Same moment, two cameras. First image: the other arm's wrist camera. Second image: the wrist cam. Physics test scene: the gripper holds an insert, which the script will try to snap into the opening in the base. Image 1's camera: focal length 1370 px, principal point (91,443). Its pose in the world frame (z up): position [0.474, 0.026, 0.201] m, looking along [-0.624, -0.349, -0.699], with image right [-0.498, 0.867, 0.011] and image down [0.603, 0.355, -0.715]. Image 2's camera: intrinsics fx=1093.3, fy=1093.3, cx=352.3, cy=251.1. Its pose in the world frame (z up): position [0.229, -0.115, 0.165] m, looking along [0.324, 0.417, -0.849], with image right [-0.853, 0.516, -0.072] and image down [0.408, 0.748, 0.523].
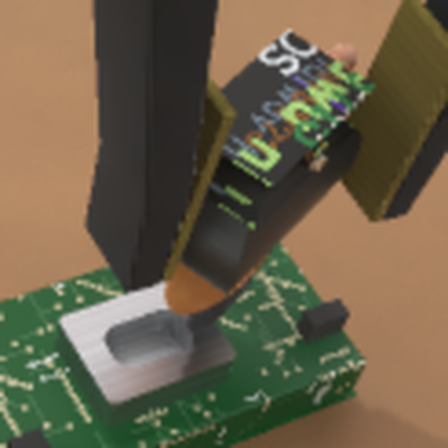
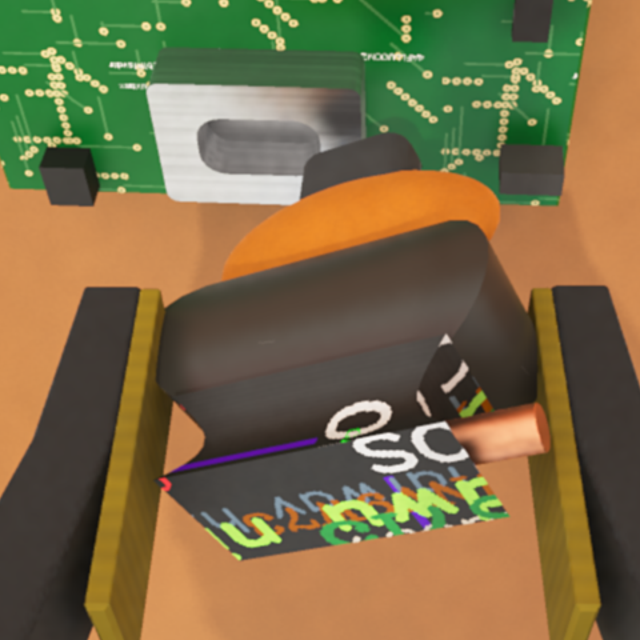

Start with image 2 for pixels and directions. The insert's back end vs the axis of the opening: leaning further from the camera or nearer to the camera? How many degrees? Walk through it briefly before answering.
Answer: If it were straight, the insert would be seen about 43° from end-on
It's seen about 43° from end-on
Its back end leans 43 - 43 = 0°
=> 0°
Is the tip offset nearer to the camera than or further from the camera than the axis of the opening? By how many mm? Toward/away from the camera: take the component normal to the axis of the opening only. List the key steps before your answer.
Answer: Image 2: tip at (362,164), opening at (259,148)
Image 1: tip at (213,294), opening at (148,337)
Let g be the gap along the axis, d the offset away from image 2's camera, and s the offset to the right in image 2
s ≈ 14.8 mm
In image 2 it looks -0.5 mm out along the axis: 0.68 g + 0.73 d - 0.05 s = -0.5
In image 1 it looks 12.0 mm out along the axis: 0.61 g - 0.66 d + 0.44 s = 12.0
Solving: g = 4.7 mm, d = -4.0 mm
=> nearer, 4.0 mm
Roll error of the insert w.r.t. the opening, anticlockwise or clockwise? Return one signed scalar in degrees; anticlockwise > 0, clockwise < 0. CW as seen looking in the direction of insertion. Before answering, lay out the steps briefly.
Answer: Across its tip, its midline runs from (313,179) to (413,149)
Matched to the opening, that would run from (307,162) to (417,166)
So it's rolled about 24° anticlockwise
=> 24
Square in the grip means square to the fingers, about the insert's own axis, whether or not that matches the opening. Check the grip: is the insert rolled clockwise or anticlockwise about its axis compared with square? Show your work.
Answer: Across its tip, its midline runs from (313,179) to (413,149)
Square in the fingers, that would run from (307,162) to (417,166)
So it's rolled about 25° anticlockwise
=> anticlockwise
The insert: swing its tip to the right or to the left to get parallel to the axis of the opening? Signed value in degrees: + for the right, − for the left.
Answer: 0
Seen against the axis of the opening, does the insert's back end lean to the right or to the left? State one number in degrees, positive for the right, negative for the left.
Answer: 0
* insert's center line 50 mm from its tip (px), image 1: (276,115)
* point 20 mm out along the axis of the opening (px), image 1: (167,275)
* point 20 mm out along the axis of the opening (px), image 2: (239,249)
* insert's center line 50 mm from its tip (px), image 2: (333,478)
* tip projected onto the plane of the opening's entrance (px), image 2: (364,142)
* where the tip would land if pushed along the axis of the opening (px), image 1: (208,308)
